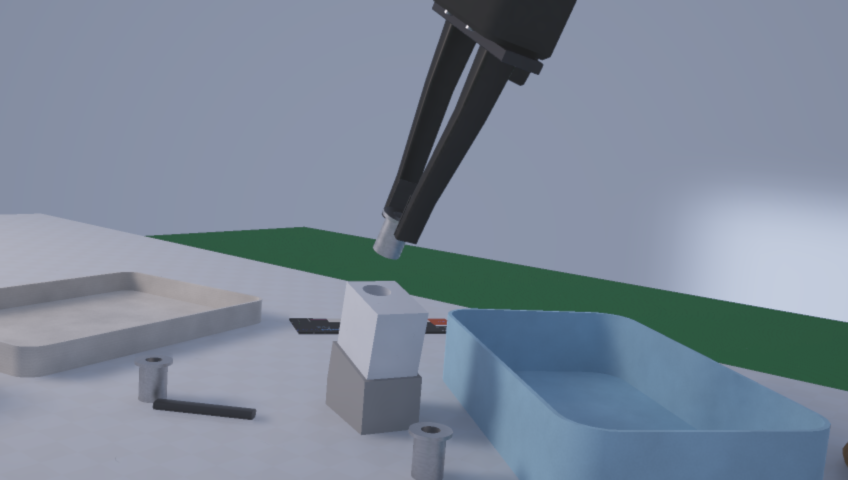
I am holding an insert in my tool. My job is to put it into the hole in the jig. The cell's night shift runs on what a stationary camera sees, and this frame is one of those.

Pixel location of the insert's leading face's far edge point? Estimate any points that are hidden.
(387, 246)
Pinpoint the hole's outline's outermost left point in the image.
(362, 288)
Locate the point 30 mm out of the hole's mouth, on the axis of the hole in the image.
(384, 242)
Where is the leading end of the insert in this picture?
(386, 252)
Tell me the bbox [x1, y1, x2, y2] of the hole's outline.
[362, 284, 391, 296]
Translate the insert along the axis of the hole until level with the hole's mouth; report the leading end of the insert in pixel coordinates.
(380, 289)
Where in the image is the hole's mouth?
(376, 290)
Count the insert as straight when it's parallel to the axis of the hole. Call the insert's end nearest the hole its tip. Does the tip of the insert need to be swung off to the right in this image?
Yes.
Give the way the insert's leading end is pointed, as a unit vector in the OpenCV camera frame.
[-0.38, 0.86, 0.34]
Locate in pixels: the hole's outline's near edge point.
(376, 295)
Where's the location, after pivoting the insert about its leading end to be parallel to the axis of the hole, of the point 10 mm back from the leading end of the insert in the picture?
(389, 236)
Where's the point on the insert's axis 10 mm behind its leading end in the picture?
(392, 237)
